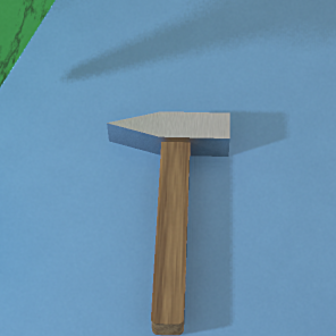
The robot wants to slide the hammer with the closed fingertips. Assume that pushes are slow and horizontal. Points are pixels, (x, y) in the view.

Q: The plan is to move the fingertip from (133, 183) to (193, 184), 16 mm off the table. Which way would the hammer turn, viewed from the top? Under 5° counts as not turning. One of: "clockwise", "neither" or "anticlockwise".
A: anticlockwise
